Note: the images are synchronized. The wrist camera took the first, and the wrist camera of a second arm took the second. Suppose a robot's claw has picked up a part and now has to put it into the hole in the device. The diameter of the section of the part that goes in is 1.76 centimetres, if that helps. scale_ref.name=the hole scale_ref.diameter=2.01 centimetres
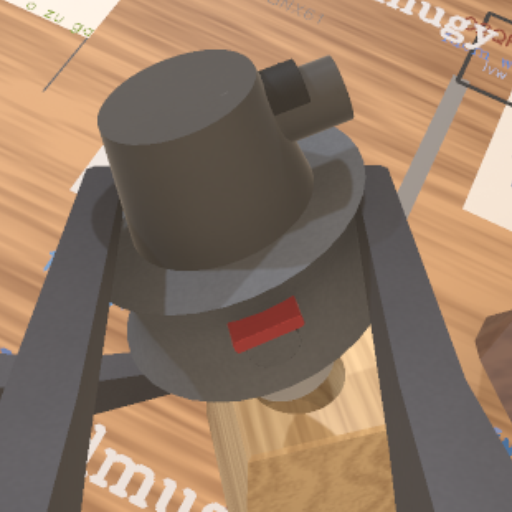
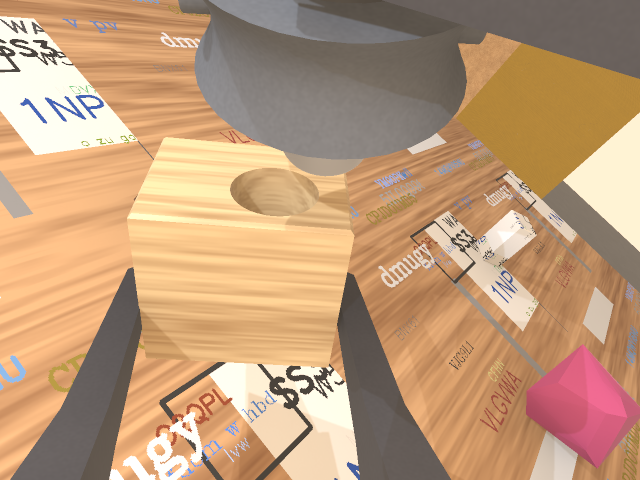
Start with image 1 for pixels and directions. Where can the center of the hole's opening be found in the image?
(296, 372)
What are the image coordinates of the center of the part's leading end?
(290, 362)
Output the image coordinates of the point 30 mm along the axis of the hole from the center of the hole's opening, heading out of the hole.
(303, 262)
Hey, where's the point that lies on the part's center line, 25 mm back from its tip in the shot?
(250, 267)
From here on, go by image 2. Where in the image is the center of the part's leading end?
(324, 145)
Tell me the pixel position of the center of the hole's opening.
(275, 190)
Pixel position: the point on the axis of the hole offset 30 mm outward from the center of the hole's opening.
(285, 57)
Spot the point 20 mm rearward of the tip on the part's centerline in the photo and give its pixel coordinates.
(331, 62)
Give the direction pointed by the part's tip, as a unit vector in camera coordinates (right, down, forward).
[-0.06, 0.57, 0.82]
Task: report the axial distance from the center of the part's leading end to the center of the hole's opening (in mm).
14.5 mm
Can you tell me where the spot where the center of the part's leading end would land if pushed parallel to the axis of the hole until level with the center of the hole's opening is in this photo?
(316, 204)
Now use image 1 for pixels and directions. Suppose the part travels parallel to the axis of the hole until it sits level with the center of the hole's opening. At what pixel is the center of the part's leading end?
(287, 414)
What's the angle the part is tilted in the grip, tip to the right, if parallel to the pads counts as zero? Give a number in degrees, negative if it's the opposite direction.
18
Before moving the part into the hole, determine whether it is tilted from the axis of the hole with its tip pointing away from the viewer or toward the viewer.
Away
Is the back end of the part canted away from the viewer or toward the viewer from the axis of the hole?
Toward
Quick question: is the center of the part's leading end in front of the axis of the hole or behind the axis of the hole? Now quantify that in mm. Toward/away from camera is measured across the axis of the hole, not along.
In front, 10.2 mm
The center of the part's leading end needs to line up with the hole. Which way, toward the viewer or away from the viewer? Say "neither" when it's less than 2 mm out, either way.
Away
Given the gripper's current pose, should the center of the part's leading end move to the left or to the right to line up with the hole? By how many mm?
Right, 1.2 mm
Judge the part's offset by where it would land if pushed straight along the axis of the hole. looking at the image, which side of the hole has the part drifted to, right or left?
left
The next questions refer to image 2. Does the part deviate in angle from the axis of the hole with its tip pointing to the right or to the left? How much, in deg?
Right, 3°
